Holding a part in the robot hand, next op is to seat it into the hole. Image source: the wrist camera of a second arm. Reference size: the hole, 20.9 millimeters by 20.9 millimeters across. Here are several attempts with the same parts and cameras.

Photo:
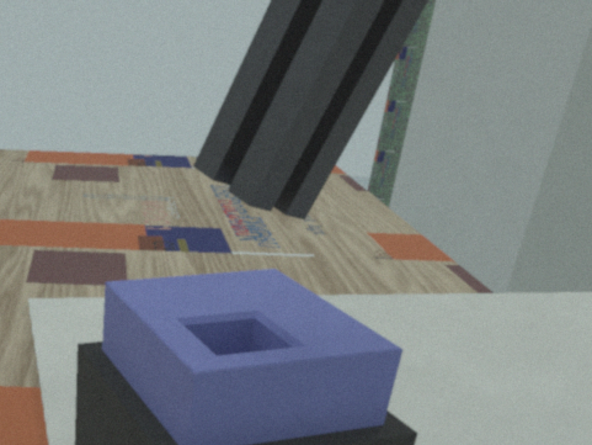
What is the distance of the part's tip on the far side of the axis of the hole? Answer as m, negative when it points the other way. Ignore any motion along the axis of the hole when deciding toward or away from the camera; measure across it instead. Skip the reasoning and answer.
0.000
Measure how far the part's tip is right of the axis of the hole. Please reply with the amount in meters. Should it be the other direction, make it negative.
-0.002

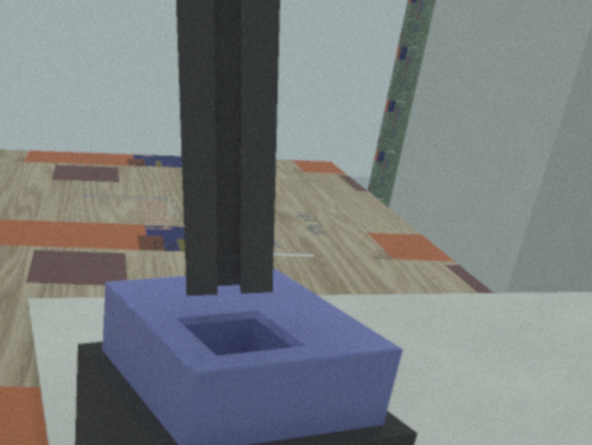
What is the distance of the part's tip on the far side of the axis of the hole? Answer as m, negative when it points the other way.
0.003
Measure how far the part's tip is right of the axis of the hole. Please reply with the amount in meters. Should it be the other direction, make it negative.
-0.004

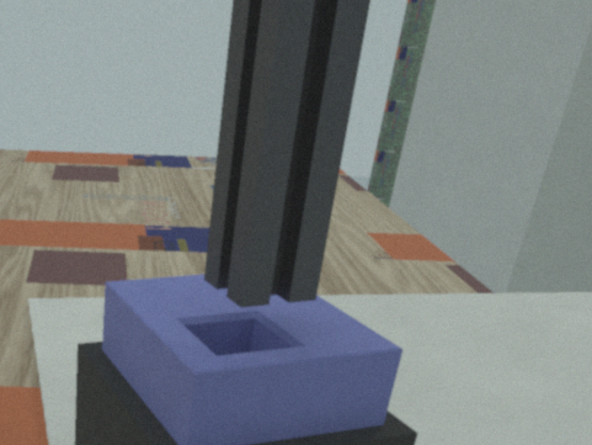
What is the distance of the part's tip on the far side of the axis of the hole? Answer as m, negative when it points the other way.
0.004
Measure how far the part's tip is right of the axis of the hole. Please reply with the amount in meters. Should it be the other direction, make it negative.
0.003

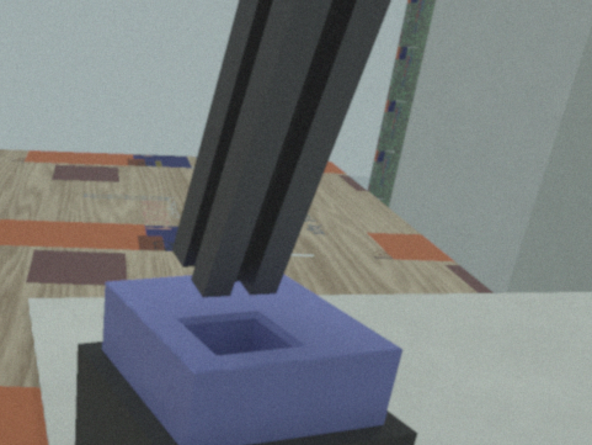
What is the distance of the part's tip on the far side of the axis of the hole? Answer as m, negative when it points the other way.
0.005
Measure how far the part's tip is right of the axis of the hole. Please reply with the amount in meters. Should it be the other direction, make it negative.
-0.006

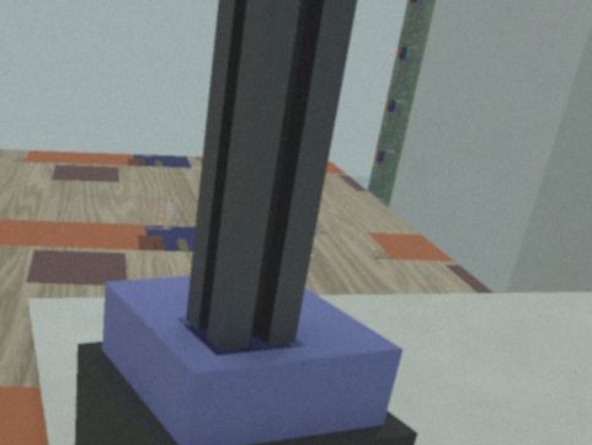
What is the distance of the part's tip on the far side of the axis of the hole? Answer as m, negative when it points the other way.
0.000
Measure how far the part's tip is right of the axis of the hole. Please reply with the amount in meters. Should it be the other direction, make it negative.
0.000
